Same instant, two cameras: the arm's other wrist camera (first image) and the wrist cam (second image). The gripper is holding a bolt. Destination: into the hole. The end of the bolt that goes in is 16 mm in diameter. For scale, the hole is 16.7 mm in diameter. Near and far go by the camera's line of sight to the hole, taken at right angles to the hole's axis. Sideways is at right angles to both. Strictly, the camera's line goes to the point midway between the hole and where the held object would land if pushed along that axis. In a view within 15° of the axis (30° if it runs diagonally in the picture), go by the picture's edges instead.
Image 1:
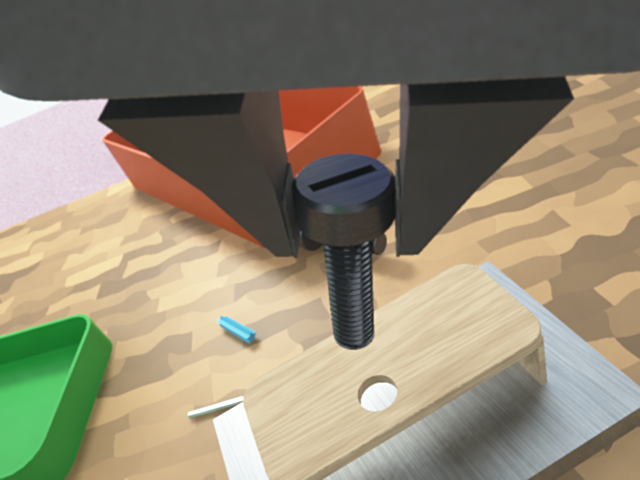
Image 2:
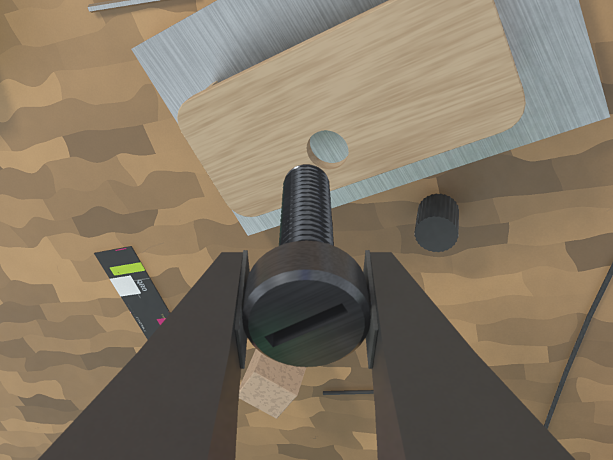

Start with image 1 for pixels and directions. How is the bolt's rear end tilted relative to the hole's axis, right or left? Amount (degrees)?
right, 13.1°

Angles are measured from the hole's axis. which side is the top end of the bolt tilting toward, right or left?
right

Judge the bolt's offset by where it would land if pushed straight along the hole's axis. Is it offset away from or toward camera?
Away

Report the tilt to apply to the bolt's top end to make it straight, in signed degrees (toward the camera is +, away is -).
-3.9°

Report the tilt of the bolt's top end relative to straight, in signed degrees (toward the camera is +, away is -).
+3.9°
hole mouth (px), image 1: (377, 392)
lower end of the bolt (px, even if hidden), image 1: (353, 334)
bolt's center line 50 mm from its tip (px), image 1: (346, 230)
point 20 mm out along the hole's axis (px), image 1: (364, 364)
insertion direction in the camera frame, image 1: [0.32, 0.73, 0.61]
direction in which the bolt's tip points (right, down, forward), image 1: [0.09, 0.77, 0.64]
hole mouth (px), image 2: (327, 150)
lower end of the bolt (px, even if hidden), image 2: (306, 184)
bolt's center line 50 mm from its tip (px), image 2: (306, 274)
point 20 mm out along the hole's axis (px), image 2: (316, 174)
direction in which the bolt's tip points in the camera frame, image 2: [0.00, -0.54, 0.84]
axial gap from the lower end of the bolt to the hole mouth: 34.1 mm
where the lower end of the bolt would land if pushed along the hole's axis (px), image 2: (327, 141)
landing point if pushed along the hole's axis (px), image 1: (376, 385)
